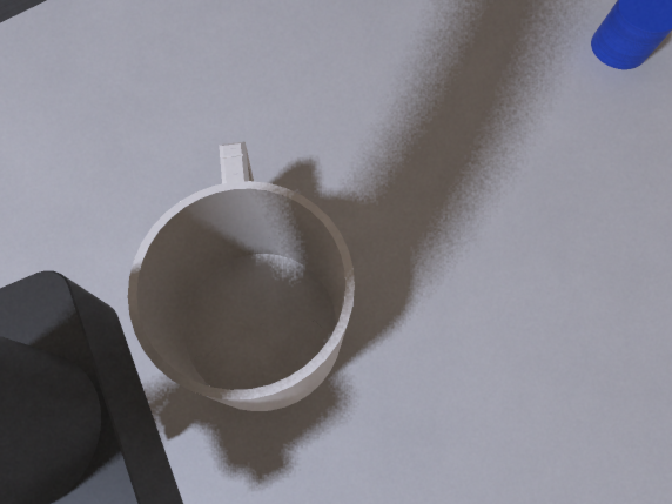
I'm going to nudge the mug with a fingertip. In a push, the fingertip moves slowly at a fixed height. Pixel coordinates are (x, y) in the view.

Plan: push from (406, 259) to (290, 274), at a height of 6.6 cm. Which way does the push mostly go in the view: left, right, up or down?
left

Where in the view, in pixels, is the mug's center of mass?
(253, 299)

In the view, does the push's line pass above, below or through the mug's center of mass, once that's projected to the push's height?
Through it

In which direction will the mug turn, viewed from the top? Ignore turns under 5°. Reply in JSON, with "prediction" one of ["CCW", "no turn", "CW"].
{"prediction": "no turn"}
